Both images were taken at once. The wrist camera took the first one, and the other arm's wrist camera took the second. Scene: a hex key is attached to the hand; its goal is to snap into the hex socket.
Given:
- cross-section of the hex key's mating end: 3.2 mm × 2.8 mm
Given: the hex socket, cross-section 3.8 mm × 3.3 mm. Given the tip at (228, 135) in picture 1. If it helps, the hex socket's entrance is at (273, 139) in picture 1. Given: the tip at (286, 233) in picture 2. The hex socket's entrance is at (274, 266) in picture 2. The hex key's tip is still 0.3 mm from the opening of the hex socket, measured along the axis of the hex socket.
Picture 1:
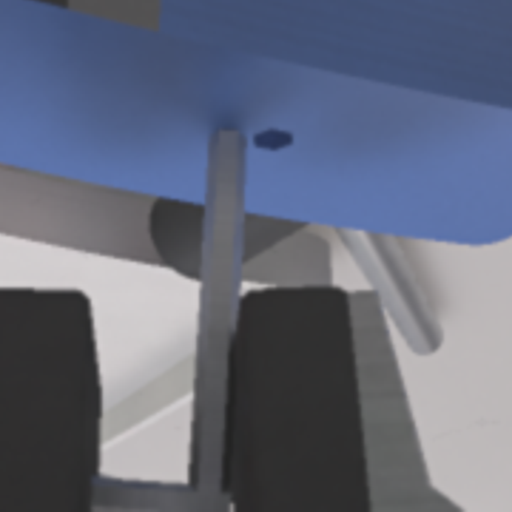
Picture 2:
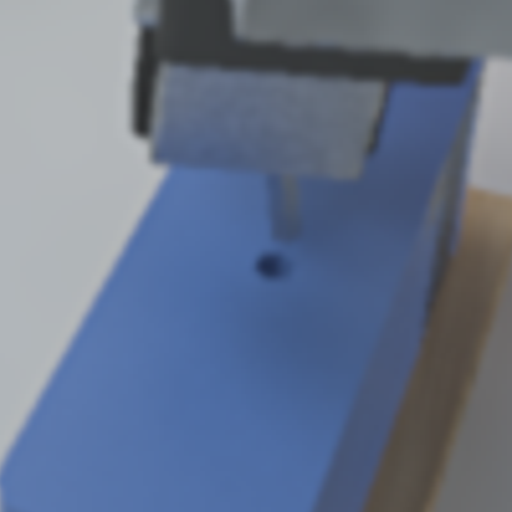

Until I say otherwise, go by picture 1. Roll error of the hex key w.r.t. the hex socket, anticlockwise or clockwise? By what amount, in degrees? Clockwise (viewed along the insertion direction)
Unclear from this view: probably between 4 degrees anticlockwise and 38 degrees anticlockwise. I'd look again from closer, or from another side.

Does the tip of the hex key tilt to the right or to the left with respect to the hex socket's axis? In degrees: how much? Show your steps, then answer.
Tip at (228, 135)
30 mm back along its center line: (208, 497)
If it were straight, that would be at (228, 491)
The difference has a component of 22.4 px to the left
At about 14.15 px/mm, that's 22.4 / 14.15 = 1.6 mm
Its rear end leans asin(1.6 / 30) = 3° that way, so its tip points to the right
Answer: right, 3 degrees

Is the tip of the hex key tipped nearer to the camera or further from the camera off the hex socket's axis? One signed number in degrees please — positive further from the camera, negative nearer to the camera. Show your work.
If it were straight, the hex key would be seen about 59° from end-on
It's seen about 66° from end-on
Its rear end leans 66 - 59 = 7° further from the camera, so its tip points nearer to the camera
Answer: -7

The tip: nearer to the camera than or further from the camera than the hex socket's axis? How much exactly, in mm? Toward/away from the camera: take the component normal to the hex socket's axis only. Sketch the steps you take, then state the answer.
Picture 1: tip at (228, 135), hex socket at (273, 139)
Picture 2: tip at (286, 233), hex socket at (274, 266)
Let g be the gap along the axis, d the offset away from picture 1's camera, and s the offset to the right in picture 1
s ≈ -3.8 mm
In picture 1 it looks -0.6 mm out along the axis: 0.86 g + 0.5 d + 0.01 s = -0.6
In picture 2 it looks 0.9 mm across the axis (right is positive): -0.98 d + 0.18 s = 0.9
Solving: g = 0.3 mm, d = -1.6 mm
Answer: nearer, 1.6 mm

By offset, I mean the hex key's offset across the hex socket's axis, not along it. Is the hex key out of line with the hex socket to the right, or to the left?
left
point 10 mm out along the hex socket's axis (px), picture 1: (276, 246)
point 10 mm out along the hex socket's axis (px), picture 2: (280, 182)
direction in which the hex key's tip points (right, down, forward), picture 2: [0.06, 0.80, 0.60]
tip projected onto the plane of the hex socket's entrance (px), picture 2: (286, 236)
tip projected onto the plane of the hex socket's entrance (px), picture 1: (227, 131)
